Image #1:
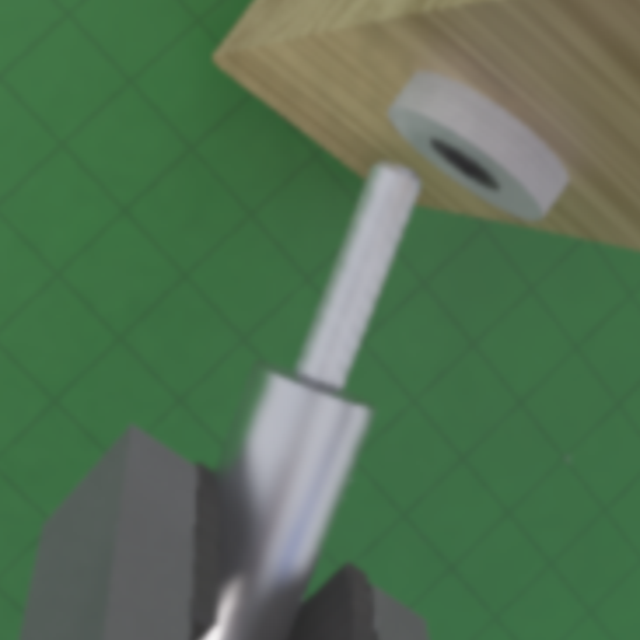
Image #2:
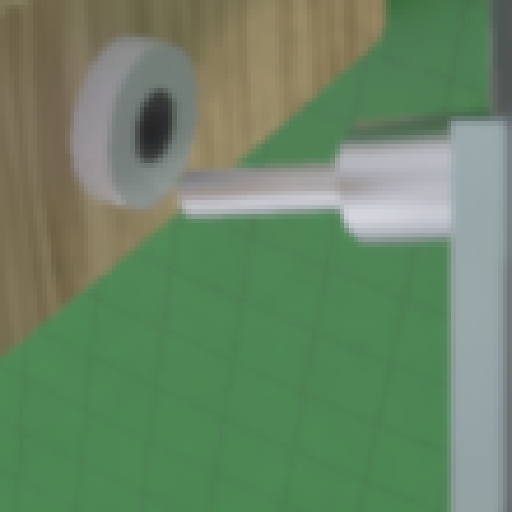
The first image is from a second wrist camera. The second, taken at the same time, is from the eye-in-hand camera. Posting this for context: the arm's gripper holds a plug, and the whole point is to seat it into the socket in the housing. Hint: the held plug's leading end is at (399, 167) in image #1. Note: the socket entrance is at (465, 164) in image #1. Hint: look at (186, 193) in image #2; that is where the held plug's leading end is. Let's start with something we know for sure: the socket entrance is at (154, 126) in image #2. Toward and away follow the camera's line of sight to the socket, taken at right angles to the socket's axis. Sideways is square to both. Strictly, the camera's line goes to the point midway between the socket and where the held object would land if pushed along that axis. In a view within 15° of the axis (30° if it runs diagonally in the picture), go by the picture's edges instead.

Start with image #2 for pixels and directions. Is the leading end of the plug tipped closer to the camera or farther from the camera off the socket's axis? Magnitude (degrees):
8 deg farther
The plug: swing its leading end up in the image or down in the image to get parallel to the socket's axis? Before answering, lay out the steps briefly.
Leading end at (186, 193)
20 mm back along its center line: (391, 181)
If it were straight, that would be at (400, 241)
The difference has a component of 56.9 px up in the image
At about 12.11 px/mm, that's 56.9 / 12.11 = 4.7 mm
Its rear end leans asin(4.7 / 20) = 14° that way, so its leading end points down in the image
Answer: up
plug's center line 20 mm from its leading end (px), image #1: (307, 408)
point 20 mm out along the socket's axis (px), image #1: (319, 366)
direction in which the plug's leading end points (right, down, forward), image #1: [0.35, -0.91, -0.21]
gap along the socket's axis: 4.0 mm
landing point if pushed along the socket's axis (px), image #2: (147, 184)
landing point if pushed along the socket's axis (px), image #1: (429, 127)
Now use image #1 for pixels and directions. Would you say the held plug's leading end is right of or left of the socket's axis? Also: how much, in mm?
4.0 mm left
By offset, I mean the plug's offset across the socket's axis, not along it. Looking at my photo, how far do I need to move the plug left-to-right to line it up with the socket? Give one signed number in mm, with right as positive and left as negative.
+4.0 mm
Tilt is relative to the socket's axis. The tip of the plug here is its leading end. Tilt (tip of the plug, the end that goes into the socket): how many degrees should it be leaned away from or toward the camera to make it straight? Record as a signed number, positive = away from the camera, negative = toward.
6°
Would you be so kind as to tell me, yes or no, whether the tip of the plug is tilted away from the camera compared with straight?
No
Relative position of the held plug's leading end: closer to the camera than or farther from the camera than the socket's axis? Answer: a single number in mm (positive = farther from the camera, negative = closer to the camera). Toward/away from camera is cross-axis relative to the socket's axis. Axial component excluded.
-3.4
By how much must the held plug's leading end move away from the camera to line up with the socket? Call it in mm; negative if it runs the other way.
3.4
